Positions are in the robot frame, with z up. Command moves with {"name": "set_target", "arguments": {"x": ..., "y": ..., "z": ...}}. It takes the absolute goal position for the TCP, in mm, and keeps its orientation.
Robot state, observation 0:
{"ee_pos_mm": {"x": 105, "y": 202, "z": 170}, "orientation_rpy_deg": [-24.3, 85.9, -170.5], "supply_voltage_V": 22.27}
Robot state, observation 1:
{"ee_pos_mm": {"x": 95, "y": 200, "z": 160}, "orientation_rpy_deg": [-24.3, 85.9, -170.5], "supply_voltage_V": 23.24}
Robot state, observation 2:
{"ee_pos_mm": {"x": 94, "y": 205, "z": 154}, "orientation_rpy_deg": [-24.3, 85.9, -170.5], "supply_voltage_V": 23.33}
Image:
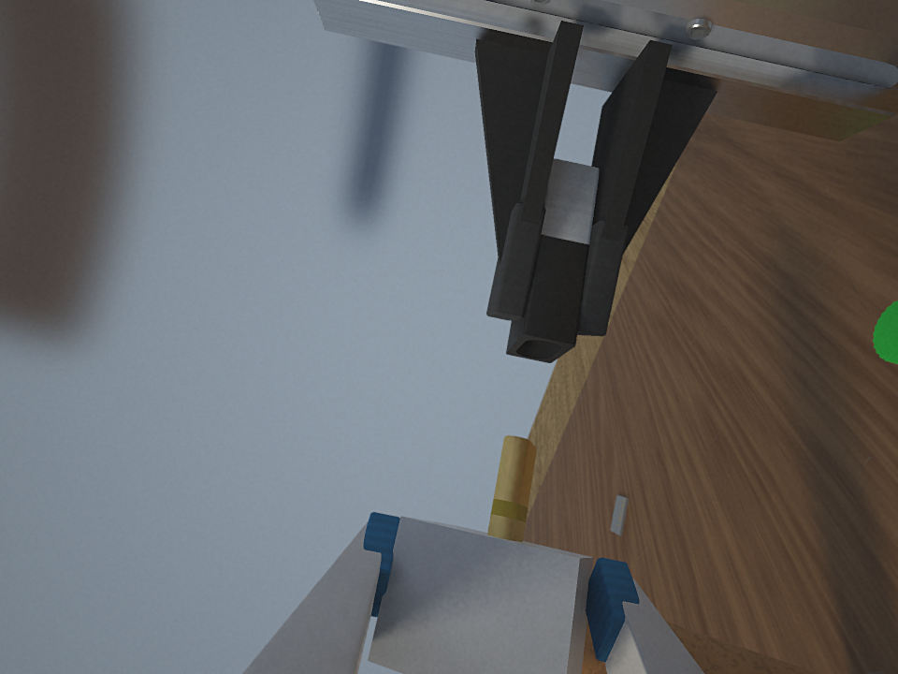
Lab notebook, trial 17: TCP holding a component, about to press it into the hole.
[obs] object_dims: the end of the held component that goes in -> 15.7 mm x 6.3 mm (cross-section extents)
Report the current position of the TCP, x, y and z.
{"x": 94, "y": 205, "z": 154}
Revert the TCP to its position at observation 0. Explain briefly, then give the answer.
Now at {"x": 94, "y": 205, "z": 154}
Move by {"x": 11, "y": -3, "z": 16}
x: 94 + 11 = 105
y: 205 - 3 = 202
z: 154 + 16 = 170
=> {"name": "set_target", "arguments": {"x": 105, "y": 202, "z": 170}}
